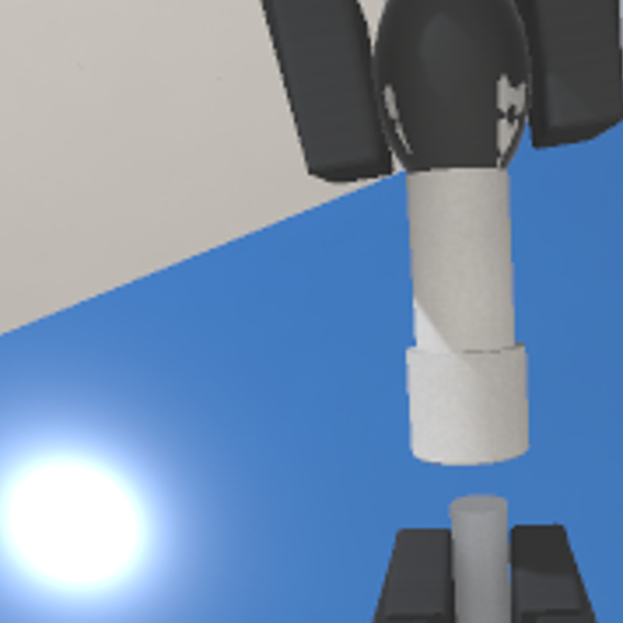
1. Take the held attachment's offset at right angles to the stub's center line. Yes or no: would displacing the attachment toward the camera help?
No
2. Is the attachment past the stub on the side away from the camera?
No
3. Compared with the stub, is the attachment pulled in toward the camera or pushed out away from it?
Pulled in
